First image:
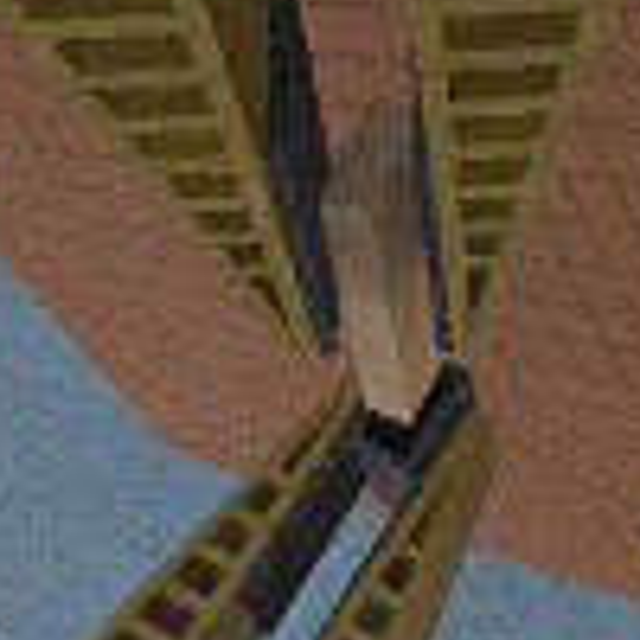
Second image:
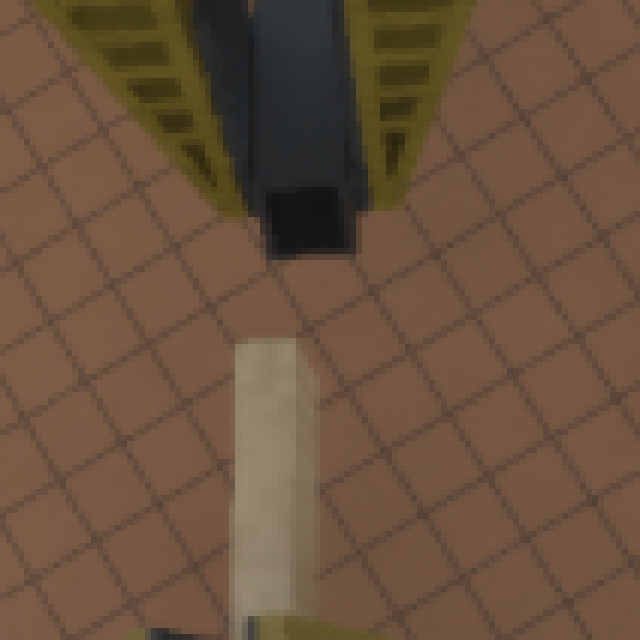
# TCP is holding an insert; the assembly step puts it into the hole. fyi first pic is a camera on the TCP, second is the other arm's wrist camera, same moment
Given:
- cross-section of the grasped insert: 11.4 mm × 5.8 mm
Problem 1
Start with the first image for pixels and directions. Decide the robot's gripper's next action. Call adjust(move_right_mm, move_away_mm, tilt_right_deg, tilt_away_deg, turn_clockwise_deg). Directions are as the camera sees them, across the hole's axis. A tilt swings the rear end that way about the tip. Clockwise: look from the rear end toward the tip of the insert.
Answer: adjust(-1.4, 2.4, -4, -3, 5)

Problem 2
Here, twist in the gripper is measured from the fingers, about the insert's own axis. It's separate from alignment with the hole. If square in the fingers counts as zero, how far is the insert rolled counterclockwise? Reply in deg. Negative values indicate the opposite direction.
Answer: -26
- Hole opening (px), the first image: (407, 405)
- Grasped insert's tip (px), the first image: (409, 375)
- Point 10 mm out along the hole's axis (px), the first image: (397, 376)
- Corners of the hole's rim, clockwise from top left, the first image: (409, 348), (459, 374), (406, 463), (356, 436)
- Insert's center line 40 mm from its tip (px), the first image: (378, 190)
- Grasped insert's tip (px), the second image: (277, 356)
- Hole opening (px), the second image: (306, 221)
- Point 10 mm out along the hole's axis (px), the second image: (305, 311)
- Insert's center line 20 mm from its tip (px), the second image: (275, 554)
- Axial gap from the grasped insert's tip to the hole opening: 14.9 mm
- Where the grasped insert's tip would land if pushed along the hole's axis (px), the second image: (278, 220)
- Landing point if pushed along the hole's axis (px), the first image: (424, 418)
